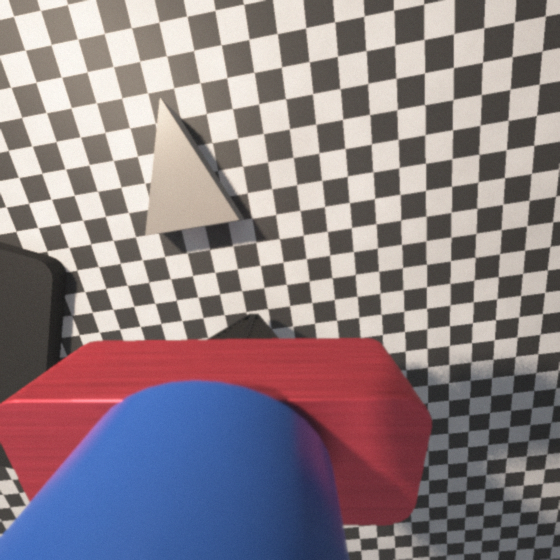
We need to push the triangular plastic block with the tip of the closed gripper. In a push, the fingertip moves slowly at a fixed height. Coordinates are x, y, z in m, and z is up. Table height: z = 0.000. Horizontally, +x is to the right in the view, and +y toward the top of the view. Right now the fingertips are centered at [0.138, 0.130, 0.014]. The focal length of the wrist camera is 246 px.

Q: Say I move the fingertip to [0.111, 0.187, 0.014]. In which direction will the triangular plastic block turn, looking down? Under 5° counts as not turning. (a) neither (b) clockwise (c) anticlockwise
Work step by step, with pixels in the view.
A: The push goes from [254, 317] to [200, 214].
In the view, it goes mostly up.
The center of mass is at [188, 189].
The push's line passes through the center of mass.
Pushing up, through the center of mass, slides it with almost no turn.
Answer: a
